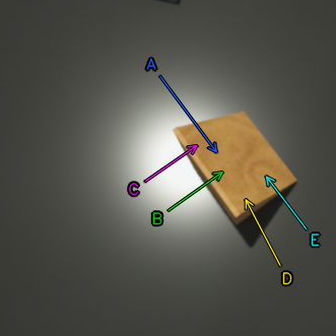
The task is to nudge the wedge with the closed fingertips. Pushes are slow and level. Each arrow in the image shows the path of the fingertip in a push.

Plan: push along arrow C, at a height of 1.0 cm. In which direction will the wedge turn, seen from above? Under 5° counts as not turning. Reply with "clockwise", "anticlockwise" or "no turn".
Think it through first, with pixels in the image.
The push goes from [145, 181] to [196, 145].
In the image, it goes mostly right.
The center of mass is at [230, 167].
The push's line passes above the center of mass.
Pushing right, above the center of mass, turns it clockwise.
Answer: clockwise
